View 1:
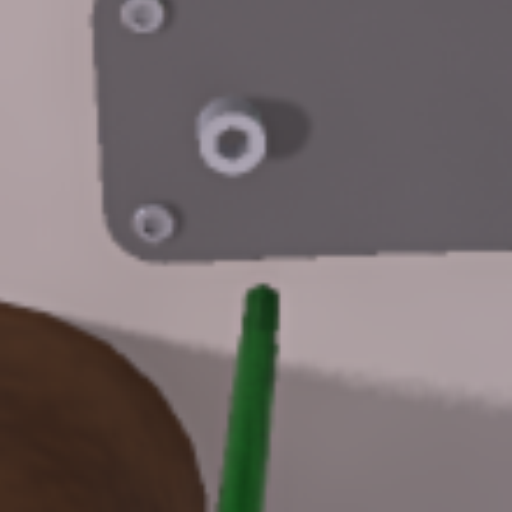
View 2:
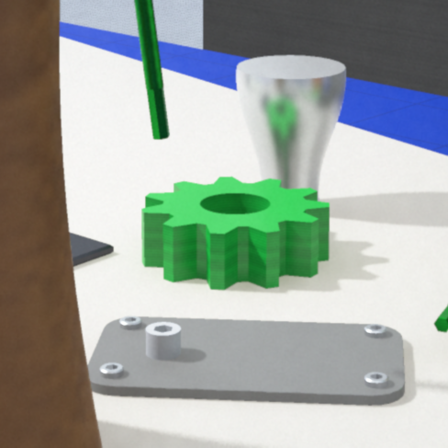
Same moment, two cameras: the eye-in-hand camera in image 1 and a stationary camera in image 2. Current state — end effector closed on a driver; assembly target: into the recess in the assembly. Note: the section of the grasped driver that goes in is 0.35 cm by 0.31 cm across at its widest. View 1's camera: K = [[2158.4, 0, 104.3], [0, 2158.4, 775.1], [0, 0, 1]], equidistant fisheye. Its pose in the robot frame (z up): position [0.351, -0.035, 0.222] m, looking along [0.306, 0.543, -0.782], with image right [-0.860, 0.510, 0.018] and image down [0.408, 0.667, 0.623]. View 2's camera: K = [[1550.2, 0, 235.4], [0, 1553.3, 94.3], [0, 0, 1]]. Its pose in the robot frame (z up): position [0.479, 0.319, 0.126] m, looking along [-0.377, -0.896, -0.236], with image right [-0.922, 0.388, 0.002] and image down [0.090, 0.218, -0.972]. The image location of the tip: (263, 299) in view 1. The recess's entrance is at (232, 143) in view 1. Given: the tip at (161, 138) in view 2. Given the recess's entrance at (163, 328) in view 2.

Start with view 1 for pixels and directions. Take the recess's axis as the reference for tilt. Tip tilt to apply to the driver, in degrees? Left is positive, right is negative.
+6.8°
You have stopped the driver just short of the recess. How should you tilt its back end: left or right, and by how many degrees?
Right, 6.8°
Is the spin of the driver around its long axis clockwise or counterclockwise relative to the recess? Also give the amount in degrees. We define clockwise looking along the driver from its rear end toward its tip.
Can't tell exactly from this view: somewhere between 13.0 degrees clockwise and 21.0 degrees counterclockwise. A closer look or another angle would help.
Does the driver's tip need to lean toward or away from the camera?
It needs to lean toward the camera.
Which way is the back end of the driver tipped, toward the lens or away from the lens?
Toward the lens
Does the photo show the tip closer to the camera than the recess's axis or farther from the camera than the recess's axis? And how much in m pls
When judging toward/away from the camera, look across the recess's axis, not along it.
Closer, 0.0005 m
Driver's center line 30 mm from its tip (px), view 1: (246, 459)
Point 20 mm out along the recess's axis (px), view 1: (247, 219)
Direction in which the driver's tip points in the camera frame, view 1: [0.11, -0.60, 0.79]
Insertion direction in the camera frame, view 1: [-0.02, -0.62, 0.78]
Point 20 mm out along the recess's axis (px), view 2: (162, 233)
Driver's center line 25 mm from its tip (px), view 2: (144, 10)
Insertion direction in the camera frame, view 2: [0.00, 0.97, 0.24]
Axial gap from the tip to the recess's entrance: 0.0391 m
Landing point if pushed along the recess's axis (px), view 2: (163, 327)
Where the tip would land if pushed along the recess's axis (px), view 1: (232, 139)
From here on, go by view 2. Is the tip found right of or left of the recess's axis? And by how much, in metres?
Right, 0.0001 m
